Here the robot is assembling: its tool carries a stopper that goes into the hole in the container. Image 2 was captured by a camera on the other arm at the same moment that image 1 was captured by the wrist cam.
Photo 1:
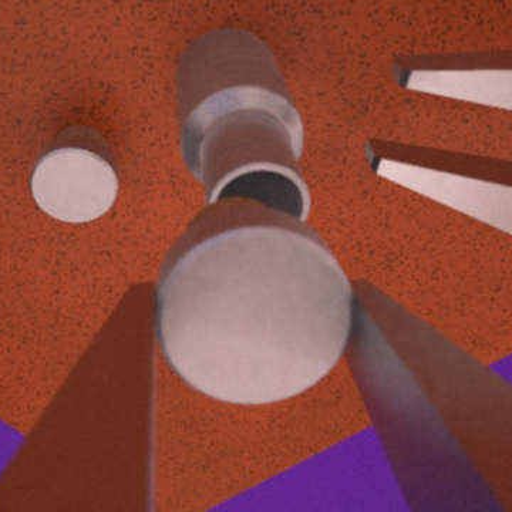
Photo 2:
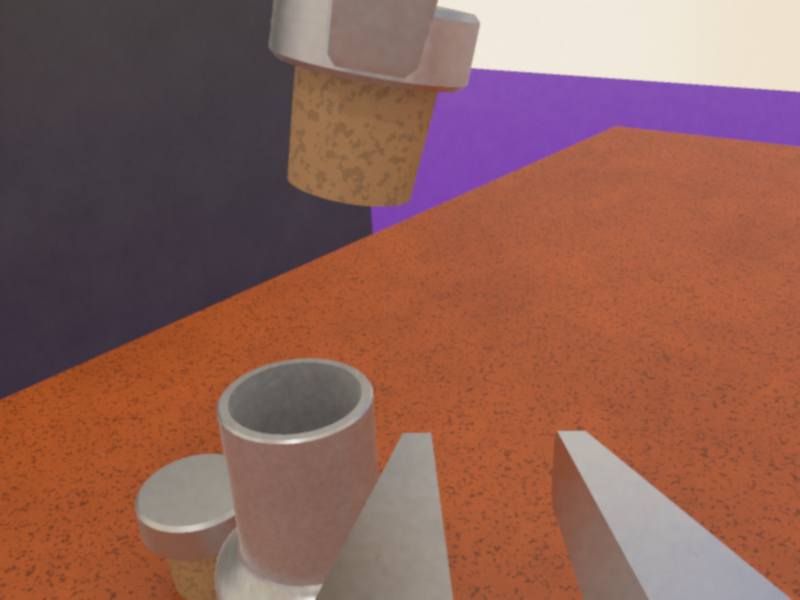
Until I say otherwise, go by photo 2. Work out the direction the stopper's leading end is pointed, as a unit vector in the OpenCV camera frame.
[-0.18, 0.91, 0.38]
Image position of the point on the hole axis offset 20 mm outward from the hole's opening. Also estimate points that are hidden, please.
[282, 286]
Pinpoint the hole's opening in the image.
[295, 395]
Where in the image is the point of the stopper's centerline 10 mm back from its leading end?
[359, 125]
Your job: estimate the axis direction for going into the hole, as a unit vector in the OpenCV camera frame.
[0.05, 0.90, 0.42]
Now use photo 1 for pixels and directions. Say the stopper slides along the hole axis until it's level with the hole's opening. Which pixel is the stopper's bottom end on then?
[220, 164]
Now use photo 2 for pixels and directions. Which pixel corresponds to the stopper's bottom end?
[349, 186]
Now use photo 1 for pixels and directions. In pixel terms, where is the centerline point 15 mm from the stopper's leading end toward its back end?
[244, 280]
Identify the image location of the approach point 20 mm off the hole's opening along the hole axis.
[271, 258]
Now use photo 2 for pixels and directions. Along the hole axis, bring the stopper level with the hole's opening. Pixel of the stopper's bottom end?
[363, 357]
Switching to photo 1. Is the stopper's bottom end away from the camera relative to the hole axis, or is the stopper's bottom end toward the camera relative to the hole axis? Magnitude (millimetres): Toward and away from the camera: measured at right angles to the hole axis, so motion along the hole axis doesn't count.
toward, 14.7 mm
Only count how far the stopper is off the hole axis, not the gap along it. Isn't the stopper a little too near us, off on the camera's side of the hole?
Yes
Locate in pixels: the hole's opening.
[258, 208]
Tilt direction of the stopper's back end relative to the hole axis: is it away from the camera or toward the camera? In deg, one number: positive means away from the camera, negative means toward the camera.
-13
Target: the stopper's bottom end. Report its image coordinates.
[234, 245]
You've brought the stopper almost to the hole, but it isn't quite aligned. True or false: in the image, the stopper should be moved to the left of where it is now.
False
